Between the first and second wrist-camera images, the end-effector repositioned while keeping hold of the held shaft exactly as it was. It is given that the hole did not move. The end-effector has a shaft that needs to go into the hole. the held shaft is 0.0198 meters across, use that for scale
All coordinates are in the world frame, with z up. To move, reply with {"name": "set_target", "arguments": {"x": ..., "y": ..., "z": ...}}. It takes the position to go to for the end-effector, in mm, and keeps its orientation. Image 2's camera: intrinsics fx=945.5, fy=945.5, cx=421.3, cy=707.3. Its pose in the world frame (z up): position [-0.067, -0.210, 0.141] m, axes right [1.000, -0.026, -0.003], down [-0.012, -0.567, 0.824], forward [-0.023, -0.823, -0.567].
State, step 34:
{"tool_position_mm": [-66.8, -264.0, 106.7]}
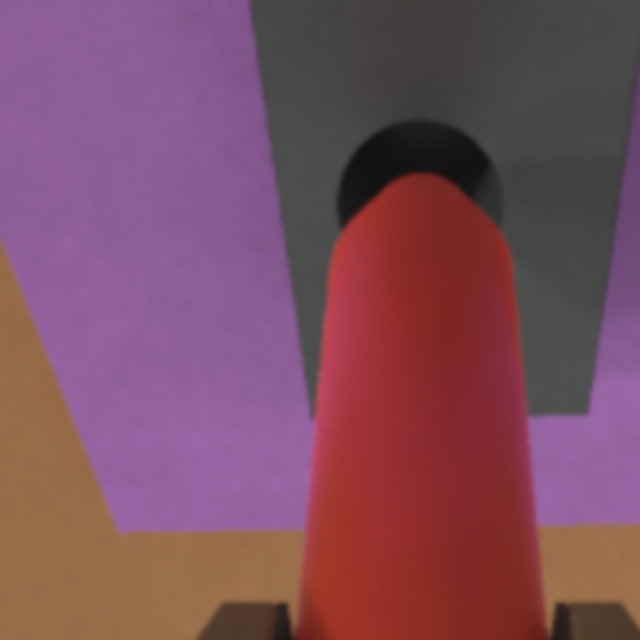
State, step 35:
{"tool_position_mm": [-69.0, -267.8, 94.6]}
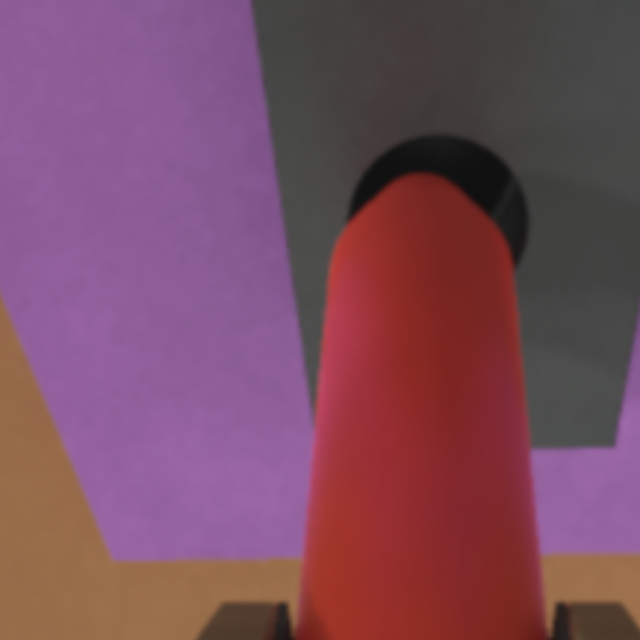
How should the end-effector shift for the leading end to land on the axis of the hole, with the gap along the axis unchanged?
{"name": "set_target", "arguments": {"x": -67.1, "y": -268.7, "z": 94.6}}
